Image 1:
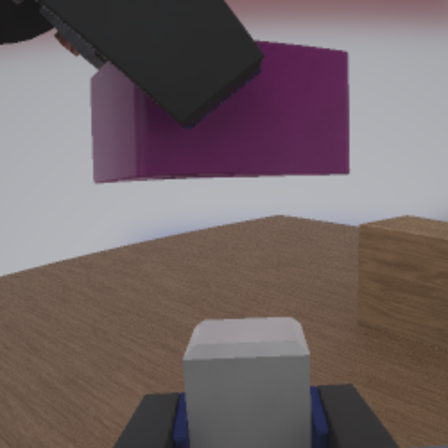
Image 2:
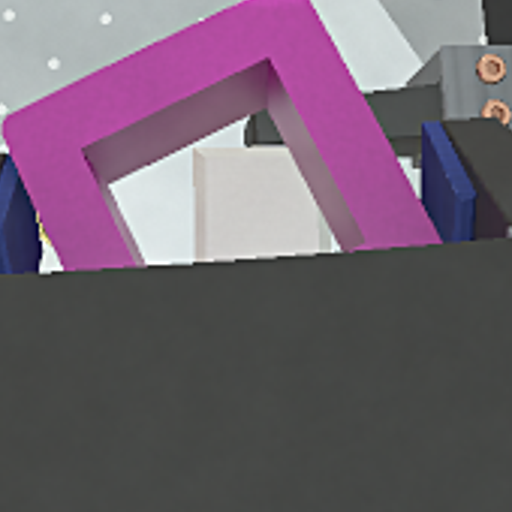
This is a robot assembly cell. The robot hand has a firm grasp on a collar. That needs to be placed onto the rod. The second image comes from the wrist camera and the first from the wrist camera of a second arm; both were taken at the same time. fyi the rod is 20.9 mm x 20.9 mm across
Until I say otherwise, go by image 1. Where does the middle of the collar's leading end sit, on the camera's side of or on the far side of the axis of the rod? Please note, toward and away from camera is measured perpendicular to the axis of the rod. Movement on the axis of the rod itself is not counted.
Far side
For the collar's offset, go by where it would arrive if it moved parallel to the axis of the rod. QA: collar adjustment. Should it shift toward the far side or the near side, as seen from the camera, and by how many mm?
Near side, 5.3 mm
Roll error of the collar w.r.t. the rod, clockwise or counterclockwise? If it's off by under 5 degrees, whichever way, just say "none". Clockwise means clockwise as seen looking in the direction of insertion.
Counterclockwise
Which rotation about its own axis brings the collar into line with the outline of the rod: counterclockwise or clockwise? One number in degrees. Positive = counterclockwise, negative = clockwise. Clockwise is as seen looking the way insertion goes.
-25.7
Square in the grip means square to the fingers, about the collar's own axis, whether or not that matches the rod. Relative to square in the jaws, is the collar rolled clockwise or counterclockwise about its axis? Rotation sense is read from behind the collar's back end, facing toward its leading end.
Counterclockwise
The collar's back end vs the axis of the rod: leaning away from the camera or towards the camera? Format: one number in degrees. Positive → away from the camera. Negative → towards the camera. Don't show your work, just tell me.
0.7
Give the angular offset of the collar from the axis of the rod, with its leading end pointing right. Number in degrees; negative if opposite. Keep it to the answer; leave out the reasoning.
-1.4
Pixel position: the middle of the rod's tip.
[246, 329]
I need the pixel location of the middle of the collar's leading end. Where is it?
[211, 176]
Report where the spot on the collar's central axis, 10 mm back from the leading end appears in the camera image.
[209, 121]
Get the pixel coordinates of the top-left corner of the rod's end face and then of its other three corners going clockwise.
[203, 320], [290, 316], [296, 340], [194, 344]
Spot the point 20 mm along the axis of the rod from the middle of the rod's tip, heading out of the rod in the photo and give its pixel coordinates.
[241, 217]
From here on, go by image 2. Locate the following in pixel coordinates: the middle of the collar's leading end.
[227, 224]
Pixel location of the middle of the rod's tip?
[262, 211]
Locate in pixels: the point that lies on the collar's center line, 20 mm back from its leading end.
[222, 197]
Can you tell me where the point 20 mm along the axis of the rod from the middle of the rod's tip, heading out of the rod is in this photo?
[265, 192]
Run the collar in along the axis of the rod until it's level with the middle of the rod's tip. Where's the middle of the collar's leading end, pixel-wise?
[229, 245]
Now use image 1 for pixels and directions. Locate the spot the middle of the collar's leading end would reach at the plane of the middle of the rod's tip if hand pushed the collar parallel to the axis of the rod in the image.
[219, 323]
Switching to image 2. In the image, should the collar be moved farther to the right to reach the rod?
Yes
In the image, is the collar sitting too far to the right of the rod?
No
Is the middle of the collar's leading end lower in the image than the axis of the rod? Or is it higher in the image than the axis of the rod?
Lower
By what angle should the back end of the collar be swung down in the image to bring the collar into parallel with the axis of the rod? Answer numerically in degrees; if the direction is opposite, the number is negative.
1.4
